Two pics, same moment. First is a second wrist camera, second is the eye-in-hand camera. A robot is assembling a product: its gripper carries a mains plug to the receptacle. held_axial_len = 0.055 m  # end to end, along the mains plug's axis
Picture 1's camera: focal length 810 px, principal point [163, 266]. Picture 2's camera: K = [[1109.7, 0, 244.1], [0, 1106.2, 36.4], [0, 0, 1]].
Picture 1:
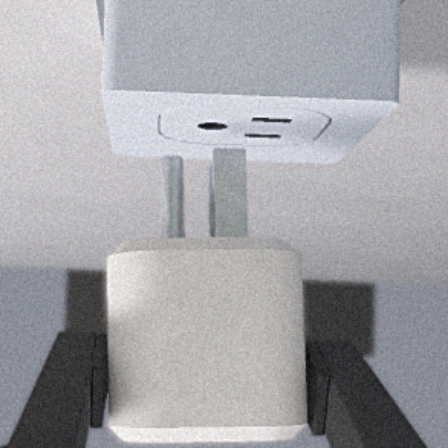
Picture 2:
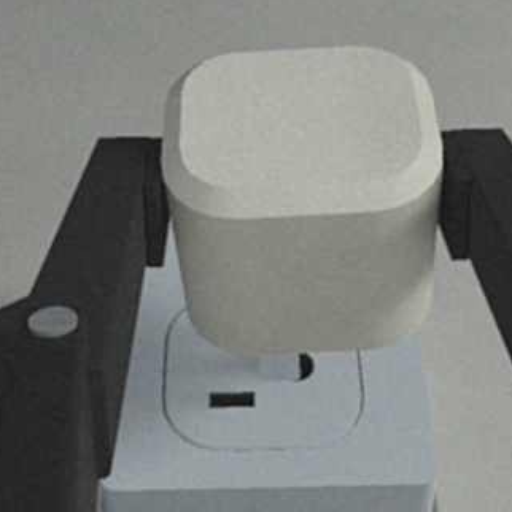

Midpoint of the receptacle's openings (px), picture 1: [241, 127]
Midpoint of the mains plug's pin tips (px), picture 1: [200, 157]
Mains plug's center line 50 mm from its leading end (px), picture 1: [205, 409]
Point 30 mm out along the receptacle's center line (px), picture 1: [237, 275]
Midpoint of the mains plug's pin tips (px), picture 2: [309, 342]
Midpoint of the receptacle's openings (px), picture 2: [261, 366]
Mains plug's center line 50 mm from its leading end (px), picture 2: [299, 139]
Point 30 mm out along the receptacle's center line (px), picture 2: [259, 250]
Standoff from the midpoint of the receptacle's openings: 6 mm
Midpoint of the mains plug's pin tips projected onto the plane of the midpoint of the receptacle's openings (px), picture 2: [309, 365]
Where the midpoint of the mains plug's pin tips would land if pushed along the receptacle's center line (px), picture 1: [201, 125]

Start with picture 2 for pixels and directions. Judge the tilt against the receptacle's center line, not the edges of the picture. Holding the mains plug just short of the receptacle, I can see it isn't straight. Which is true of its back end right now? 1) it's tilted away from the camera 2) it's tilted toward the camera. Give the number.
2

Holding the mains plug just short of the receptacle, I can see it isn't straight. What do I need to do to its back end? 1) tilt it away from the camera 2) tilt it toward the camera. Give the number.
1

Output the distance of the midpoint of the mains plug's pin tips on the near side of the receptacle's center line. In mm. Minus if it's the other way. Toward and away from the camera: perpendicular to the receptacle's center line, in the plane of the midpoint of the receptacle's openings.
0

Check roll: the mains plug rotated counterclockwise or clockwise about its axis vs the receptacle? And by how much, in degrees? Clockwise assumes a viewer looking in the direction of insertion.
0.0°

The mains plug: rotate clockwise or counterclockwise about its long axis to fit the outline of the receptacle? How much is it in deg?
0.0°
